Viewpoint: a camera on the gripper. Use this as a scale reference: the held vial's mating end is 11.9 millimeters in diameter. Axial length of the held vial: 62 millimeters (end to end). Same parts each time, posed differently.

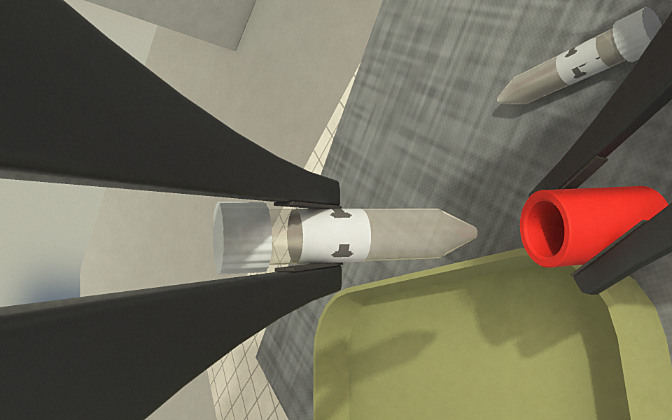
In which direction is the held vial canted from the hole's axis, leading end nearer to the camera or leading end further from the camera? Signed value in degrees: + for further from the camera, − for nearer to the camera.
+5

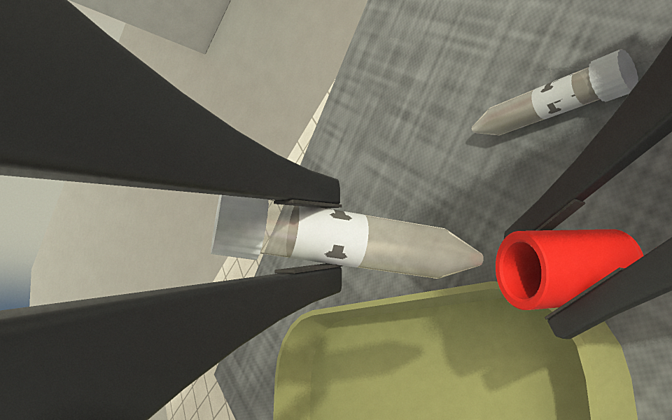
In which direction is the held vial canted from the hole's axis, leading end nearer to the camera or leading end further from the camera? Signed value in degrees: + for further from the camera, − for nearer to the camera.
-5

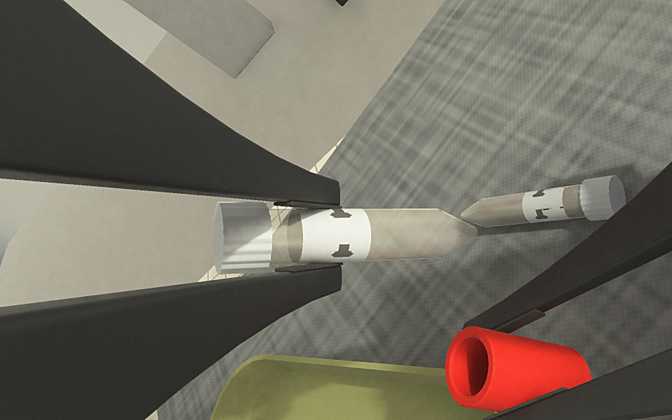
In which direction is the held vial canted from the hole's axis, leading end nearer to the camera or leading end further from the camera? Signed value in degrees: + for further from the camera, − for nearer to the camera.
0

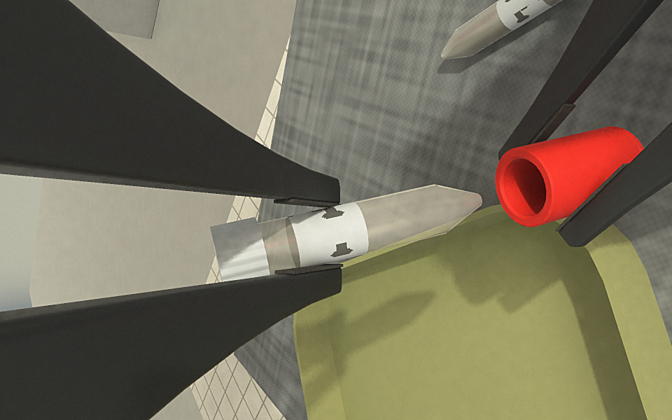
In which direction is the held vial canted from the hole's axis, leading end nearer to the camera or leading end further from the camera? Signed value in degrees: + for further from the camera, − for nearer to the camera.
-7

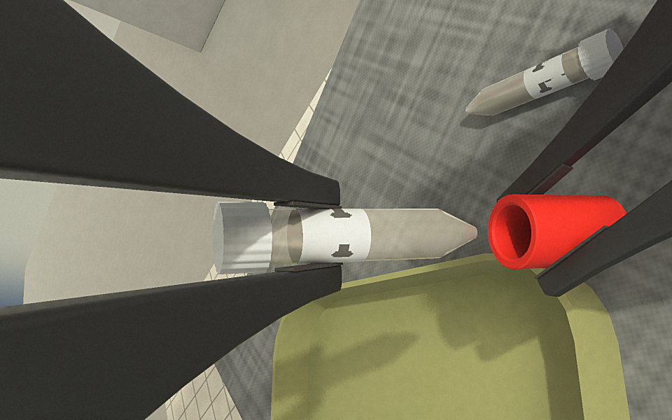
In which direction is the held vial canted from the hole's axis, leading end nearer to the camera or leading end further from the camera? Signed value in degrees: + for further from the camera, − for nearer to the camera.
0

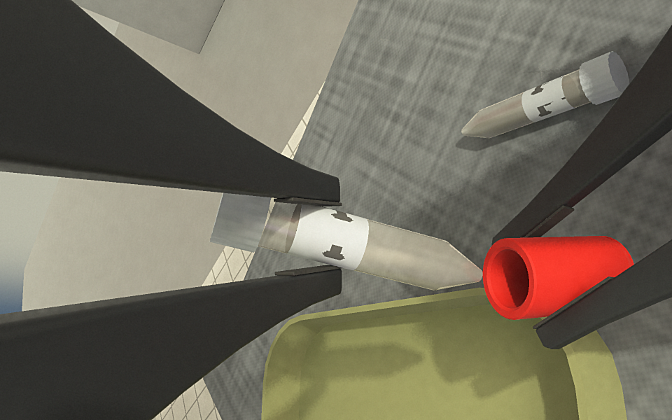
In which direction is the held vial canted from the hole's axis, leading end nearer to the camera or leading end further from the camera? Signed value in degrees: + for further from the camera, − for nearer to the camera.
-5

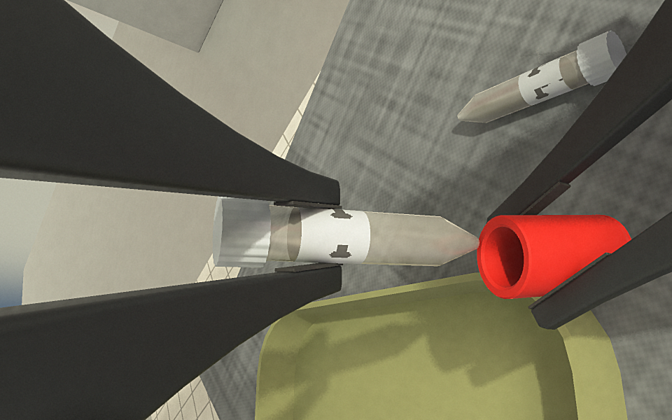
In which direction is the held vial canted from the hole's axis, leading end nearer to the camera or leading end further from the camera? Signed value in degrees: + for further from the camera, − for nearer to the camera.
-1
